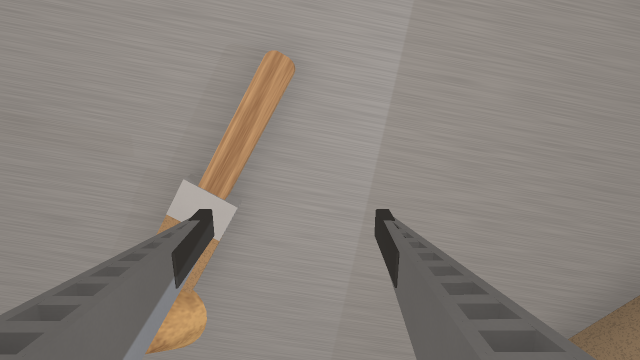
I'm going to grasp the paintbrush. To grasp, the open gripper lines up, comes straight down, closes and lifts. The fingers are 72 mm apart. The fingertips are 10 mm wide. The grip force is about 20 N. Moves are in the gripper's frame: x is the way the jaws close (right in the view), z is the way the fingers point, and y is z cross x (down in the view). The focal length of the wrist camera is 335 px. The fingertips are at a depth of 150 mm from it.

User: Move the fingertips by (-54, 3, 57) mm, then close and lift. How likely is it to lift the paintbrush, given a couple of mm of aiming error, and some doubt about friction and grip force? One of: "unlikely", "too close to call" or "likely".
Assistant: too close to call
